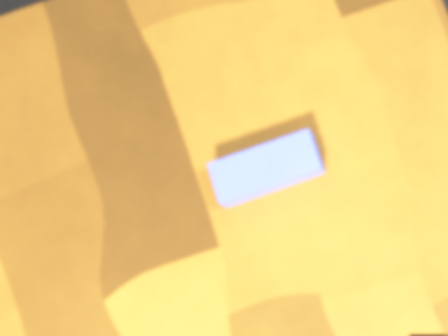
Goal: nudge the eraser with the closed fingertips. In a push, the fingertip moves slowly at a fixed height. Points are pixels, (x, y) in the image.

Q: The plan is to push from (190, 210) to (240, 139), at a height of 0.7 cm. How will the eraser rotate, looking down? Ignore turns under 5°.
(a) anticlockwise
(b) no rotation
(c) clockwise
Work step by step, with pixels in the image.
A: In the image, it goes mostly up.
The center of mass is at (267, 168).
The push's line passes left of the center of mass.
Pushing up, left of the center of mass, turns it clockwise.
Answer: c
